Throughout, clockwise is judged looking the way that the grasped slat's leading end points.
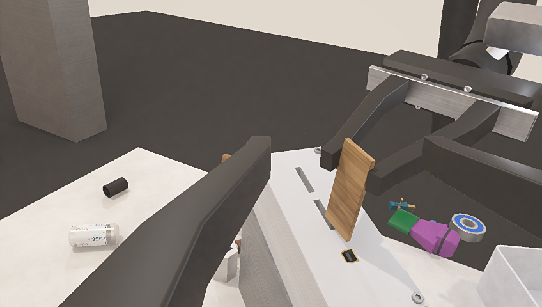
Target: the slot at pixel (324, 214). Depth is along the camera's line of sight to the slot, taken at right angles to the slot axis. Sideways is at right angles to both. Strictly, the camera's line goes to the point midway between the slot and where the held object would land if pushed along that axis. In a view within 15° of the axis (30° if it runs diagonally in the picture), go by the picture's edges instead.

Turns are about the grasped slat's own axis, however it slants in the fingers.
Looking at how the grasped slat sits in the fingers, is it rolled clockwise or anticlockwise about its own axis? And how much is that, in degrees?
Clockwise, 20°
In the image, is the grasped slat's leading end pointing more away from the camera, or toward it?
Away
